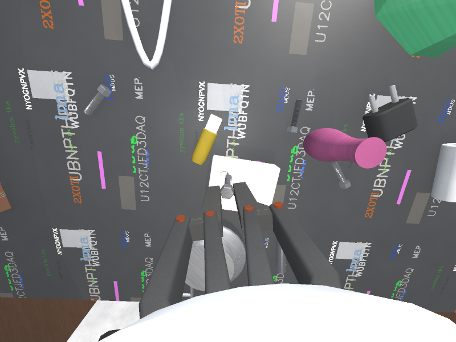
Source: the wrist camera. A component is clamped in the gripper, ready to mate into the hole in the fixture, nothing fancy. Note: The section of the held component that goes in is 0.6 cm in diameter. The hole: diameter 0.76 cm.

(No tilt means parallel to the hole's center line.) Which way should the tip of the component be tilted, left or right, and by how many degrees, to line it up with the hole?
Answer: Left, 4 degrees

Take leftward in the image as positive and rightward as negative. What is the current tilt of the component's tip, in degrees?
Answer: -4°

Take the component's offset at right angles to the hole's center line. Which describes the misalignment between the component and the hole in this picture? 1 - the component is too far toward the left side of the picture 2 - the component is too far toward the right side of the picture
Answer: 2

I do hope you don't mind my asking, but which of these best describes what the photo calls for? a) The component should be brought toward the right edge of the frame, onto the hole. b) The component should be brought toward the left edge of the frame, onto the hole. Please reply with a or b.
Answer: b

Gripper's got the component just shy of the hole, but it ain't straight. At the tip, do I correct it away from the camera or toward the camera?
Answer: Away

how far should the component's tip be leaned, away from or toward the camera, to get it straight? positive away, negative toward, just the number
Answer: +6°

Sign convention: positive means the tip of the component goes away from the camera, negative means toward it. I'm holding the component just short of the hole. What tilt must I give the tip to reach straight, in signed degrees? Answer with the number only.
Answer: 6
